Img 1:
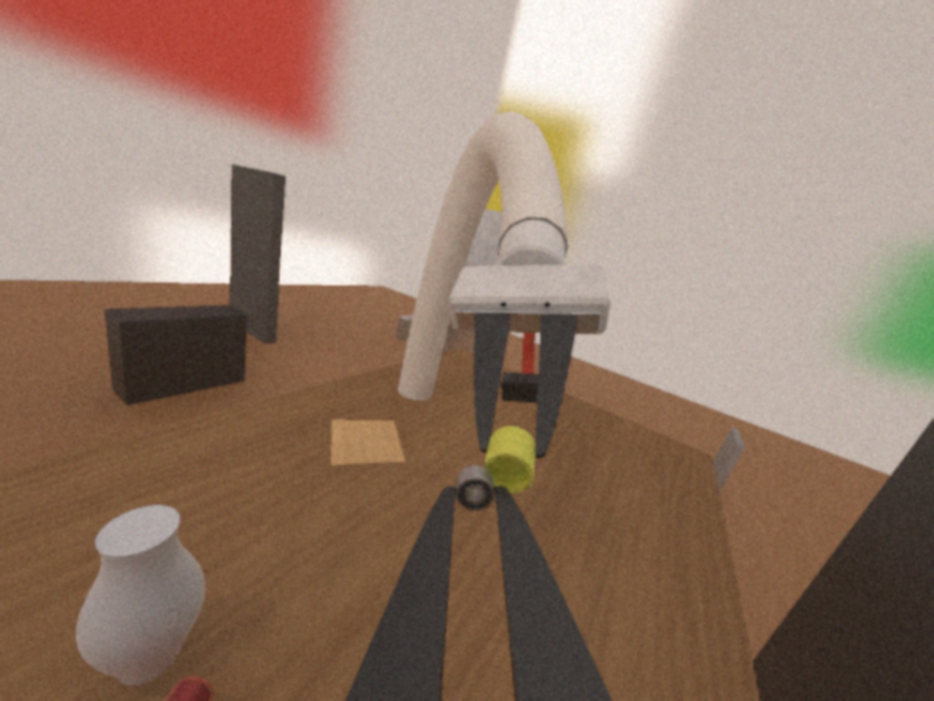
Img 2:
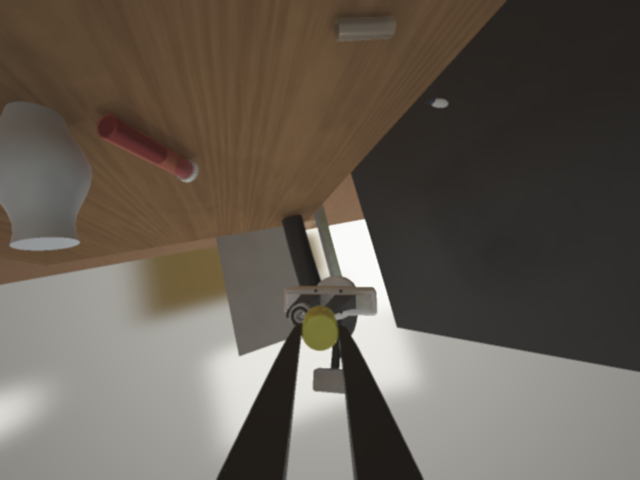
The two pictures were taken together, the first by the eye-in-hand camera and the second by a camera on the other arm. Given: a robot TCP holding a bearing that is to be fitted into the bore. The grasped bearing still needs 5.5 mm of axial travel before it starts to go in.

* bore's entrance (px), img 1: (508, 474)
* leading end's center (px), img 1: (475, 482)
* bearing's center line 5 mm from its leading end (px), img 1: (475, 489)
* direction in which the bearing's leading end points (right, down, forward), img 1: [0.01, -0.25, 0.97]
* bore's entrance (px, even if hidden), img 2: (320, 321)
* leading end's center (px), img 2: (300, 316)
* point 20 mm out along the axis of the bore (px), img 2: (320, 314)
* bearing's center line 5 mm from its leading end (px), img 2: (302, 315)
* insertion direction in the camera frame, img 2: [0.00, -0.04, -1.00]
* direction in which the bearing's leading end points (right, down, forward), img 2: [-0.20, -0.16, -0.97]
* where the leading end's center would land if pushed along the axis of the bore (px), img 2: (299, 318)
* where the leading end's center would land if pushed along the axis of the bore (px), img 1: (477, 474)
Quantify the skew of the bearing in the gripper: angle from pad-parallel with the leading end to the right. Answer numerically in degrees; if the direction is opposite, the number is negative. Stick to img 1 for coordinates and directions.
0.0
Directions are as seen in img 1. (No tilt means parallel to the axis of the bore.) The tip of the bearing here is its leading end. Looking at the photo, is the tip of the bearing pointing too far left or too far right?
It's pointing too far left.
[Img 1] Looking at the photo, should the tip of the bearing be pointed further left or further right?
It should be pointed further right.
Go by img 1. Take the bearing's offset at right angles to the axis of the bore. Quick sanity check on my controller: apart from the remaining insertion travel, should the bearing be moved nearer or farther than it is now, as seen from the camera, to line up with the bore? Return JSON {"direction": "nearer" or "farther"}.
{"direction": "nearer"}
